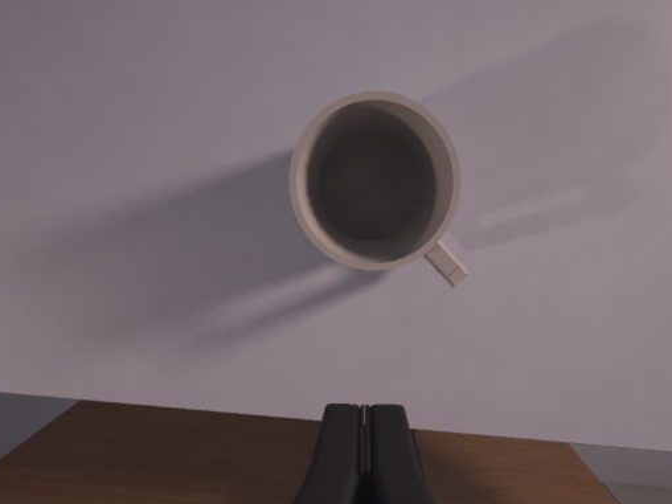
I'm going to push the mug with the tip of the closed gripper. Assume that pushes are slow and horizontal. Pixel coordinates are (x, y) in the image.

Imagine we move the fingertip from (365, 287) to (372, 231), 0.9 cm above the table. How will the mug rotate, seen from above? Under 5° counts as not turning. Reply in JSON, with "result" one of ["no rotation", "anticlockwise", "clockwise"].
{"result": "no rotation"}
